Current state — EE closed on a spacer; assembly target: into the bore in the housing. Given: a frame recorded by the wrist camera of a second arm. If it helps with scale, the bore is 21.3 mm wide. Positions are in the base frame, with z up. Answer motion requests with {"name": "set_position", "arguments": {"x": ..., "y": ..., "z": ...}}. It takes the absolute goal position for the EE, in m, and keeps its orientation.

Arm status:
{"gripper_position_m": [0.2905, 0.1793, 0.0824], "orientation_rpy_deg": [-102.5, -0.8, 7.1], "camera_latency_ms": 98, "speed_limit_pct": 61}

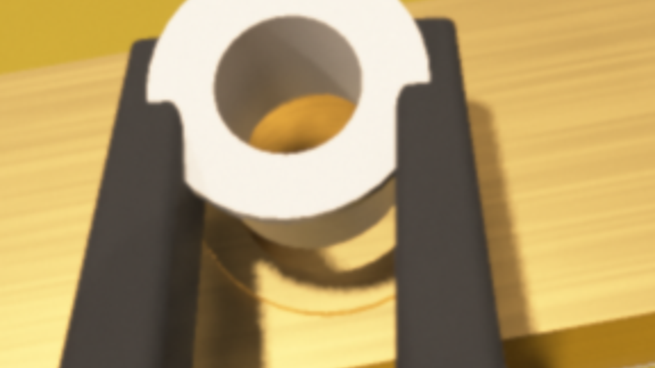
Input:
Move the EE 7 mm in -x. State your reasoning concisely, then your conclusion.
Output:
Now at [0.2905, 0.1793, 0.0824]
Move by [-0.0070, 0.0000, 0.0000]
x: 0.2905 - 0.0070 = 0.2835
y: 0.1793 + 0.0000 = 0.1793
z: 0.0824 + 0.0000 = 0.0824
Final answer: {"name": "set_position", "arguments": {"x": 0.2835, "y": 0.1793, "z": 0.0824}}
